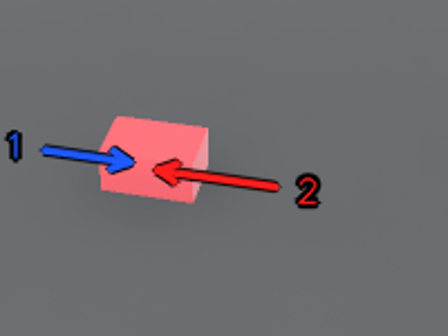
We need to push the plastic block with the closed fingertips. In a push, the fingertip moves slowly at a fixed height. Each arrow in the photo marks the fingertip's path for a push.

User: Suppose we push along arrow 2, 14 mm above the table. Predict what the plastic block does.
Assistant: It slides, and turns clockwise by about 20° (seen from above).
